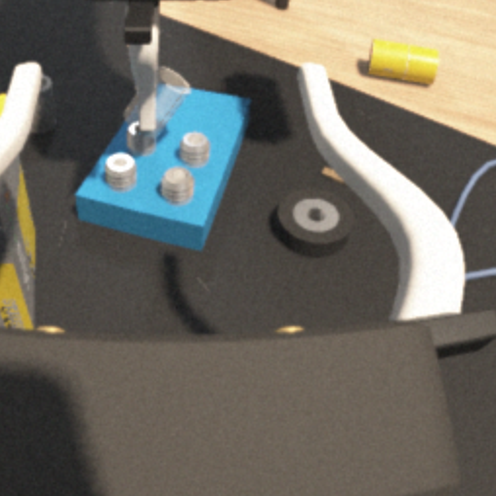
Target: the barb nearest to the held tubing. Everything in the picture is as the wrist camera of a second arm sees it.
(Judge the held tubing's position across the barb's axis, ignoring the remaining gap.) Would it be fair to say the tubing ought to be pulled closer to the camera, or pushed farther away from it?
pushed
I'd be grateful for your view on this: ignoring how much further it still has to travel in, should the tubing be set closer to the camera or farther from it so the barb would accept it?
farther
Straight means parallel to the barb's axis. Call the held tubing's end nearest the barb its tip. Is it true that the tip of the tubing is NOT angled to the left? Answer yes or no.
no
